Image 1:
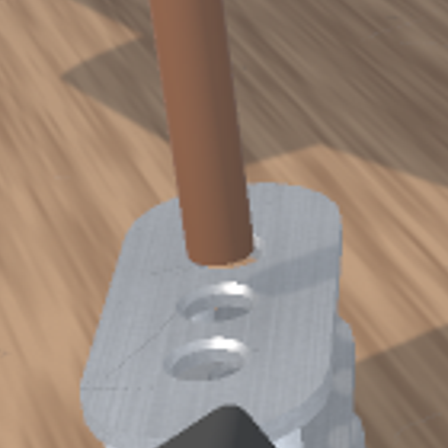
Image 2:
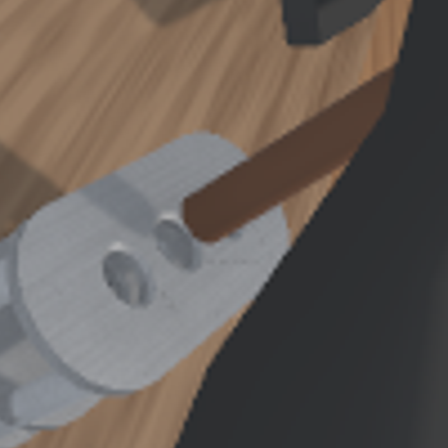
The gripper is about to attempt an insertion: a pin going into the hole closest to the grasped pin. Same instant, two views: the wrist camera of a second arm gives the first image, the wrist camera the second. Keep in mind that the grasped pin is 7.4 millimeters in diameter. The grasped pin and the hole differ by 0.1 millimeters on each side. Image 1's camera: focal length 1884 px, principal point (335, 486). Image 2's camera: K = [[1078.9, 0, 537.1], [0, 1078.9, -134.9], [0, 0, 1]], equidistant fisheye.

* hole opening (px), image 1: (217, 302)
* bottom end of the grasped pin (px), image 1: (220, 250)
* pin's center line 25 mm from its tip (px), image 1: (189, 27)
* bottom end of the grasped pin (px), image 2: (200, 220)
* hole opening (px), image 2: (178, 241)
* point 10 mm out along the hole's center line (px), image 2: (227, 213)
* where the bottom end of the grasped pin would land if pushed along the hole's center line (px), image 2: (172, 237)
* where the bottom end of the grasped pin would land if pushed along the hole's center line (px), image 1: (228, 299)
